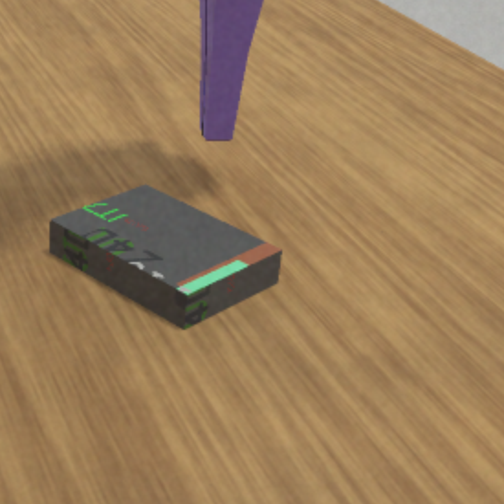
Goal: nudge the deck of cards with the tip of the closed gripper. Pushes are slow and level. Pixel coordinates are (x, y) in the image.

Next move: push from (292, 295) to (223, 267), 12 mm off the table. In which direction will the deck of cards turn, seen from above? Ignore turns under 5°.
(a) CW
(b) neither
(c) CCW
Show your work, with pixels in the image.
In the image, it goes mostly left.
The center of mass is at (163, 251). Projected to the push's height, it's at (163, 244).
The push's line passes through the center of mass.
Pushing left, through the center of mass, slides it with almost no turn.
Answer: b
